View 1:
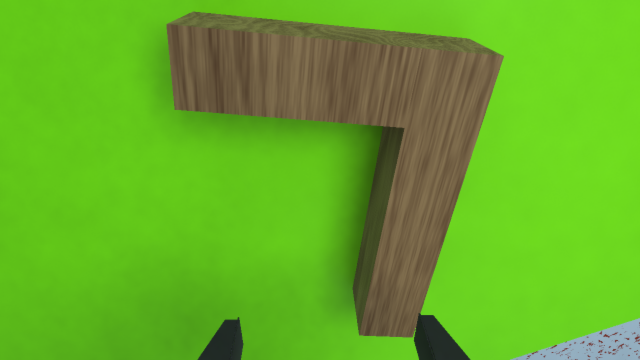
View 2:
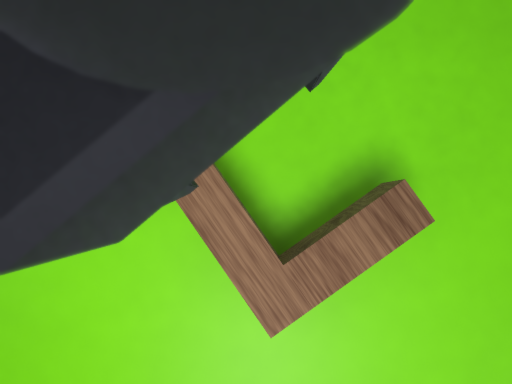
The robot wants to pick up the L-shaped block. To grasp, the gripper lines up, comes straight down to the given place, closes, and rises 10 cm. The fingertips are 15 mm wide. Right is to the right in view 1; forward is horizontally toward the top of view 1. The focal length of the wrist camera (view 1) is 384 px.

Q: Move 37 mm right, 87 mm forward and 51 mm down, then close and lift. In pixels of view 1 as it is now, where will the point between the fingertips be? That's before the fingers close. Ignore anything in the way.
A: (428, 50)

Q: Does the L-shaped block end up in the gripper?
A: No

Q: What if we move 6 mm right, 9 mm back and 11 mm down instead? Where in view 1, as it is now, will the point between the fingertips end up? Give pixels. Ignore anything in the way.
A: (342, 320)

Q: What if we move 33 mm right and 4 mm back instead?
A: (419, 334)

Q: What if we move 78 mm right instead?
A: (543, 323)
